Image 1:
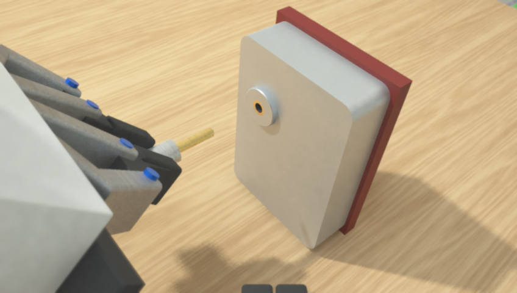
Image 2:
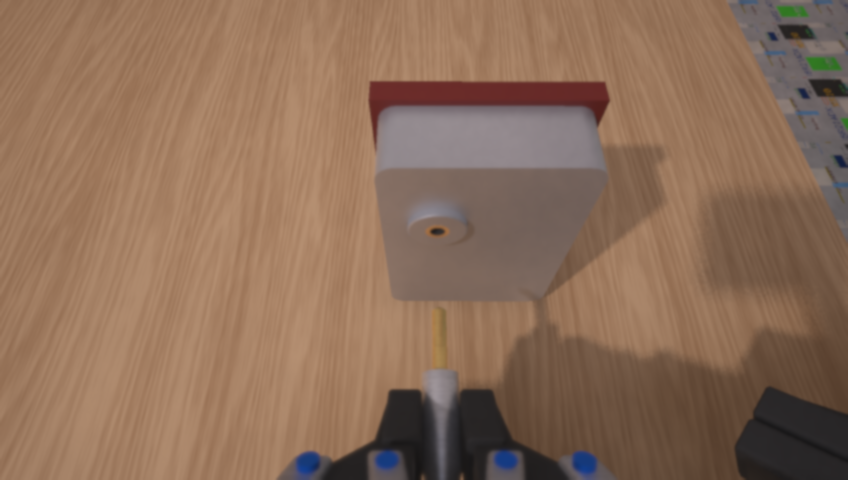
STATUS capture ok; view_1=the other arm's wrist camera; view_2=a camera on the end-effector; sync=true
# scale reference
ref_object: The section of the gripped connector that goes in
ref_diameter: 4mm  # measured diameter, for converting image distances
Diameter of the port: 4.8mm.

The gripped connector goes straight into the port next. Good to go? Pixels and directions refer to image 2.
Yes. It's lined up and straight, so slide it straight in.
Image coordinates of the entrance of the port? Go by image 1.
[258, 107]
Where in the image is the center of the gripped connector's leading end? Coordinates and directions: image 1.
[212, 131]
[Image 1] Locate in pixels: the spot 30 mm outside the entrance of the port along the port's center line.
[202, 136]
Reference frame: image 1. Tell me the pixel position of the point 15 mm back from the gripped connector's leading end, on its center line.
[181, 147]
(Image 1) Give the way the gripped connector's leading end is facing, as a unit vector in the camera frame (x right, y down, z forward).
[0.76, -0.42, 0.50]
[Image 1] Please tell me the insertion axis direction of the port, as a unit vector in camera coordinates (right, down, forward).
[0.76, -0.42, 0.50]
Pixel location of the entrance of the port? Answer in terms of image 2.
[437, 231]
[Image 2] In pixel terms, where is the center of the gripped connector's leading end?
[439, 309]
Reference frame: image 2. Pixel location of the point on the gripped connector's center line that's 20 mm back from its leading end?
[440, 381]
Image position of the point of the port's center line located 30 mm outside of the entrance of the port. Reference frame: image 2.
[438, 325]
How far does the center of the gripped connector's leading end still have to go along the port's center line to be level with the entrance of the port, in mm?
25.1 mm
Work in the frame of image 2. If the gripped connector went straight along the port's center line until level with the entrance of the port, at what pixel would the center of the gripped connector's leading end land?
[438, 231]
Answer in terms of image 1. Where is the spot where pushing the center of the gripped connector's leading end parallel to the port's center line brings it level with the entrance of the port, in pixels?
[259, 108]
